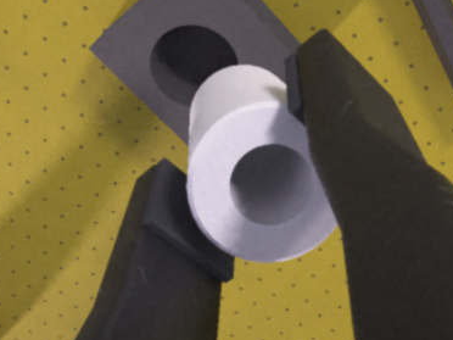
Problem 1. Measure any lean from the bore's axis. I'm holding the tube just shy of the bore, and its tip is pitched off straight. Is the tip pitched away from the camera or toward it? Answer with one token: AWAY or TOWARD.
AWAY
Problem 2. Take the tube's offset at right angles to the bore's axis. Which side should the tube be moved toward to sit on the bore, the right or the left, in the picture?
left
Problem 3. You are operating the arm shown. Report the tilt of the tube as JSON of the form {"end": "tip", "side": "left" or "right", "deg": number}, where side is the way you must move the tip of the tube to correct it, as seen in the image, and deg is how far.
{"end": "tip", "side": "right", "deg": 5}
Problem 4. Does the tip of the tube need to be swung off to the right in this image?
Yes.
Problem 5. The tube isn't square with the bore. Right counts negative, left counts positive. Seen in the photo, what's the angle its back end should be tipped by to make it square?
5°
